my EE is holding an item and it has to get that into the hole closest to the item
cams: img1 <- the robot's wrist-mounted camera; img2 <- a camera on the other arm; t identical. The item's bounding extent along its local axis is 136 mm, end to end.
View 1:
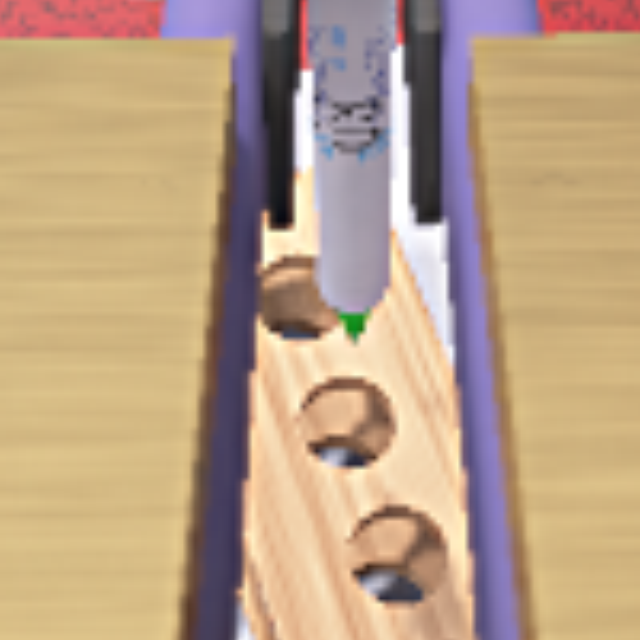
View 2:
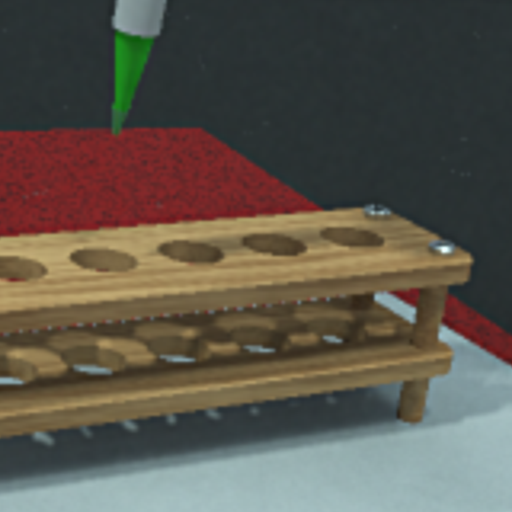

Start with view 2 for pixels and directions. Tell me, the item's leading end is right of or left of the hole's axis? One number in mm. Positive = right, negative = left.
-0.1

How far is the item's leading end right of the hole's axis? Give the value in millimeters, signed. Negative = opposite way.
-0.1

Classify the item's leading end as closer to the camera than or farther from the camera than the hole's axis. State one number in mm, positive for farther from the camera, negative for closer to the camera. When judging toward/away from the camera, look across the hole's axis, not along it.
-0.7

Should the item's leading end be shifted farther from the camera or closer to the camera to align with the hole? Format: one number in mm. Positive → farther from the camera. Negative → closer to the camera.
0.7

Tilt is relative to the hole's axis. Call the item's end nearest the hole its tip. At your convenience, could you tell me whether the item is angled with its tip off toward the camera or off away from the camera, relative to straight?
Away

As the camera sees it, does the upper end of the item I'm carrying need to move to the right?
No

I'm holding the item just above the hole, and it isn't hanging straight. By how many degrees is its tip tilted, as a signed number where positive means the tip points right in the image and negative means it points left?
-5°

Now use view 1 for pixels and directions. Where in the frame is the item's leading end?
(354, 341)

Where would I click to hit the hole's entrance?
(347, 421)

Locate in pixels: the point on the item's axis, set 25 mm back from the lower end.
(353, 255)

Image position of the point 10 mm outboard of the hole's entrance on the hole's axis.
(353, 388)

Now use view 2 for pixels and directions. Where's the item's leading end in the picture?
(116, 134)

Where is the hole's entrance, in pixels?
(104, 259)

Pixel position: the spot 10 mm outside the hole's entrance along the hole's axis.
(109, 204)

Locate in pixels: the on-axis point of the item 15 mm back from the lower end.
(132, 47)

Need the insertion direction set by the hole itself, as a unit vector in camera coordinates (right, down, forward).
[-0.09, 0.90, 0.42]

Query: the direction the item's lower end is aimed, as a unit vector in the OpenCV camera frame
[-0.17, 0.87, 0.47]

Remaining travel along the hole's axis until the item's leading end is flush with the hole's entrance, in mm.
22.4 mm

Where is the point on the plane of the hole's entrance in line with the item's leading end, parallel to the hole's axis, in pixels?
(103, 261)

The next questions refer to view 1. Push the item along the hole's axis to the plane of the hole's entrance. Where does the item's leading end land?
(342, 419)

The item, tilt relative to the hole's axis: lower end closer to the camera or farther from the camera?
farther

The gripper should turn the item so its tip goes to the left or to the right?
So the tip goes to the left.

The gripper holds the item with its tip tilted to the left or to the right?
The tip is tilted to the right.
